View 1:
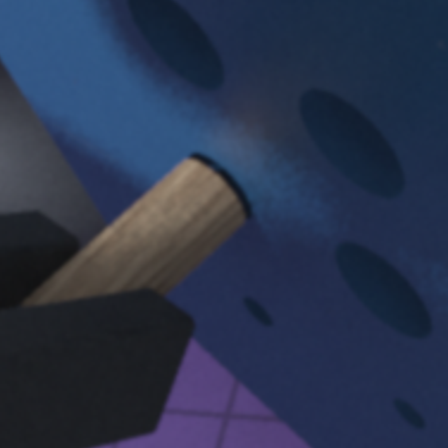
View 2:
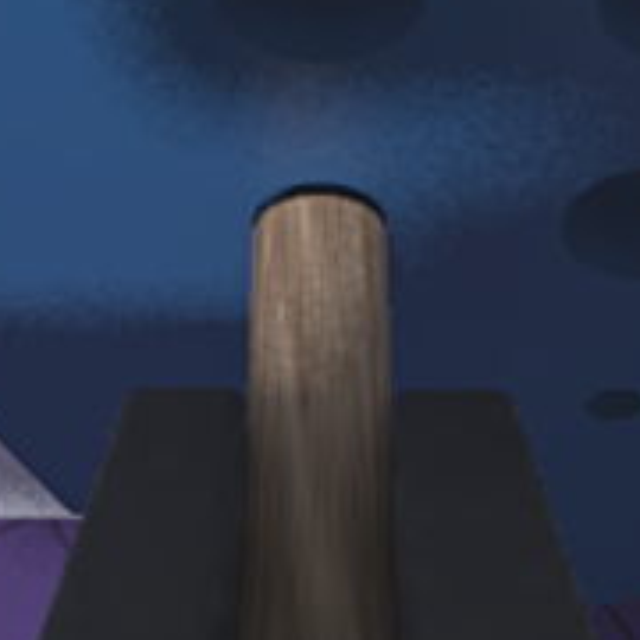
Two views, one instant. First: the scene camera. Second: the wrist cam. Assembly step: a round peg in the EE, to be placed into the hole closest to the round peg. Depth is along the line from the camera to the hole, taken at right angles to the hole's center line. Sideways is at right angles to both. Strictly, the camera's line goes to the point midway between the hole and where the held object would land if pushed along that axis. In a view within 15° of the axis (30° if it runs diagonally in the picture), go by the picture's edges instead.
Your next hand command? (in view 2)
It's lined up and straight, so slide it straight in.
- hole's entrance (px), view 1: (220, 186)
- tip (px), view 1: (213, 193)
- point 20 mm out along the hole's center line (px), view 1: (118, 277)
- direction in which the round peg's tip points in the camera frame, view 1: [0.60, -0.60, 0.52]
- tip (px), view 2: (319, 236)
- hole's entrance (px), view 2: (319, 223)
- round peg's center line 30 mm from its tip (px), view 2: (318, 538)
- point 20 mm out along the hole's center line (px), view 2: (318, 412)
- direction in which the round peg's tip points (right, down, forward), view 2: [0.00, -0.68, 0.73]
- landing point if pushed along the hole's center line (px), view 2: (320, 223)
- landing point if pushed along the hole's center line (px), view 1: (220, 186)
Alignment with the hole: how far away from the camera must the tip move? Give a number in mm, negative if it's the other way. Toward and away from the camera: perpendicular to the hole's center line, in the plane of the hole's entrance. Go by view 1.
0.0
